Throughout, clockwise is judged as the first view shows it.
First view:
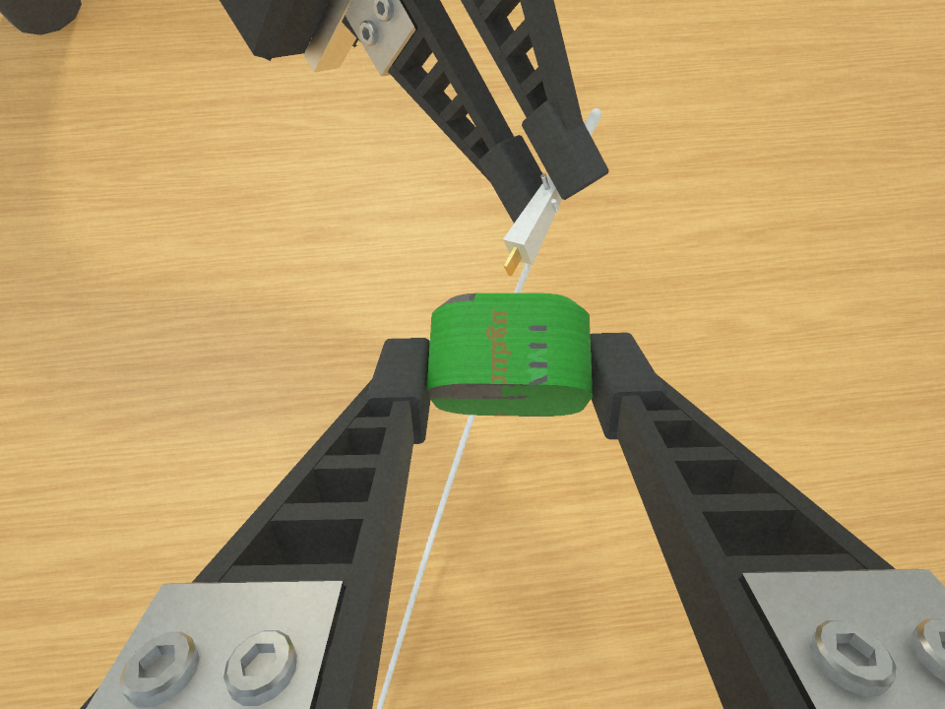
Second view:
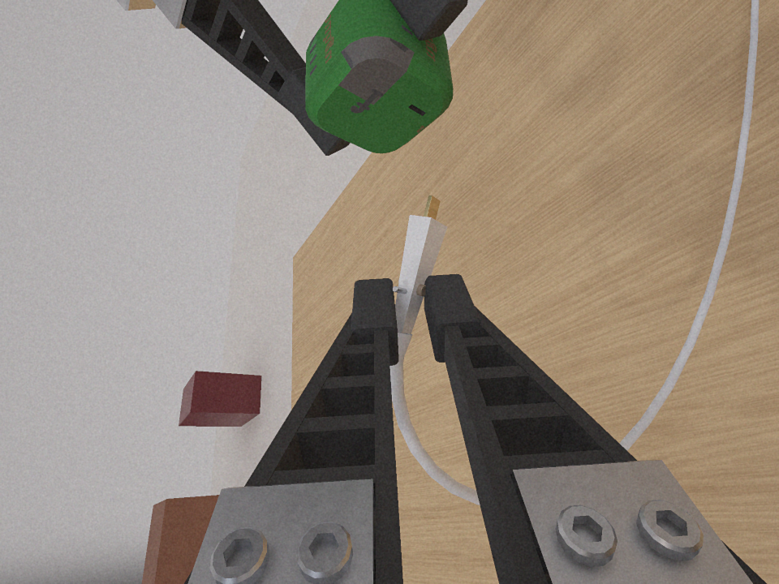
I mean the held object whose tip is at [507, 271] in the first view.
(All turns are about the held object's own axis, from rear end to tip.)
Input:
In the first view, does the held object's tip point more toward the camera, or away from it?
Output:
Toward

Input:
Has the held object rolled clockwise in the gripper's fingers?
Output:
Yes
